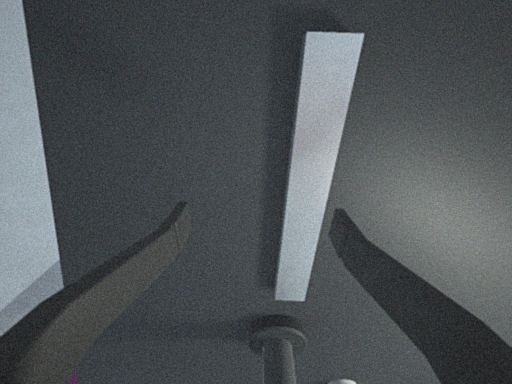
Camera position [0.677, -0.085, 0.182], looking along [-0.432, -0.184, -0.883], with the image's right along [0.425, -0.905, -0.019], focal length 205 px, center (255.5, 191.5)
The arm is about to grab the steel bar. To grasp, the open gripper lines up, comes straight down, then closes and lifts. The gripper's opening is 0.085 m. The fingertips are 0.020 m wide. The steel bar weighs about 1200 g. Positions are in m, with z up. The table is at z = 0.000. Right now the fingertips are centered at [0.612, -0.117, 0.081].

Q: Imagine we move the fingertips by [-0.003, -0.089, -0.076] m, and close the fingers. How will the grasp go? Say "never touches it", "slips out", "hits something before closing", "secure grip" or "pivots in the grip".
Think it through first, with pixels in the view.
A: Open fingertips: [296, 206] and [380, 210]
Their height above the table: 0.005 m
Way in: a finger hits the steel bar at [296, 220].
Answer: hits something before closing

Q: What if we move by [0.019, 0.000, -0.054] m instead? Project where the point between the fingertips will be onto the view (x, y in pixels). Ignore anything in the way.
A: [271, 161]

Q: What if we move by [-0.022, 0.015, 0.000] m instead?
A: [224, 235]

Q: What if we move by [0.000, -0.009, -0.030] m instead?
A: [272, 200]

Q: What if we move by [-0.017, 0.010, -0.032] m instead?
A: [239, 206]

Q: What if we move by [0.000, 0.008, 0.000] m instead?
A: [248, 214]

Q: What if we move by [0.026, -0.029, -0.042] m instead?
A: [309, 174]

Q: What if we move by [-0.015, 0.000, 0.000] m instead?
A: [250, 236]

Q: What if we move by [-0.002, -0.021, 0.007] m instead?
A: [290, 241]
